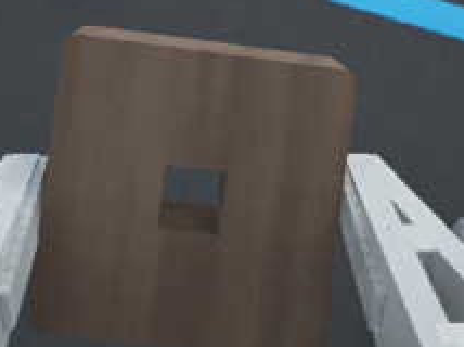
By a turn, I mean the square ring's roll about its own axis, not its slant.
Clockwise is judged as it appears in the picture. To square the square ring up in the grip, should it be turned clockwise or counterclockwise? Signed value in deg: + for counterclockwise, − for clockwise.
8
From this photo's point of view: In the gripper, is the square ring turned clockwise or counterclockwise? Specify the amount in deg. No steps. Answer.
clockwise, 8°
